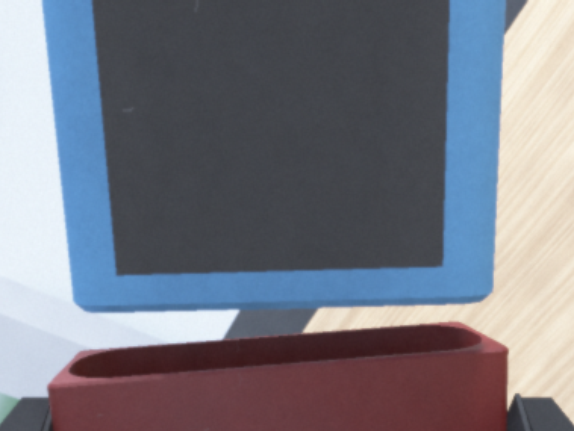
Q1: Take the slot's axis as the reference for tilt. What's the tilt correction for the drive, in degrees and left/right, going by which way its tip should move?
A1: 1.8° right
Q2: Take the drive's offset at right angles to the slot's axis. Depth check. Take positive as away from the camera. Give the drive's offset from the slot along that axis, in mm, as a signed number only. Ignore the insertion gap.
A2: -3.4
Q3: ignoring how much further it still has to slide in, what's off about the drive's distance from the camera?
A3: it's too close
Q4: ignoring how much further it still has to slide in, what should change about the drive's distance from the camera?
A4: make it farther
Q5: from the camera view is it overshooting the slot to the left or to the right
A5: to the right
